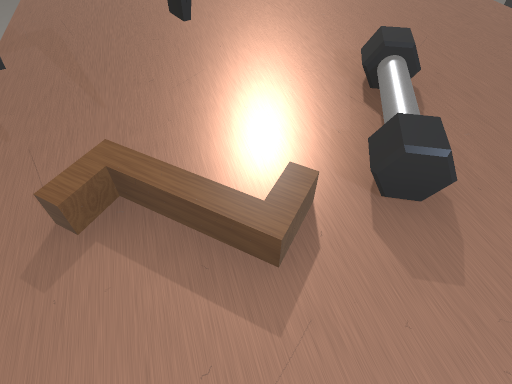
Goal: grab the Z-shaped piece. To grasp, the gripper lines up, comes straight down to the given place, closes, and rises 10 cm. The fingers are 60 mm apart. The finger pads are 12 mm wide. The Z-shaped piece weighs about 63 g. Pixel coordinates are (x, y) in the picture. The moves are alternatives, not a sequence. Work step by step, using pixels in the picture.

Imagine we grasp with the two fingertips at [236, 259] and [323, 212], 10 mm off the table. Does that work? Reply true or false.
Way in: clear.
The fingers overlap it by 18 mm from their tips.
They meet a corner or a slope.
That's too steep for friction to hold.
Answer: false

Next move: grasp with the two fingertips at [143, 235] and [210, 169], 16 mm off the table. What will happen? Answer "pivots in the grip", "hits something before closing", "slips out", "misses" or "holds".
Way in: clear.
The fingers overlap it by 11 mm from their tips.
Width at the pads: 19 mm
Once gripped, the pads press on it head-on.
Weight: about 63 g
Center of mass: [184, 197], 1 mm horizontally from the middle of where it's gripped
The pads can hold that.
Answer: holds
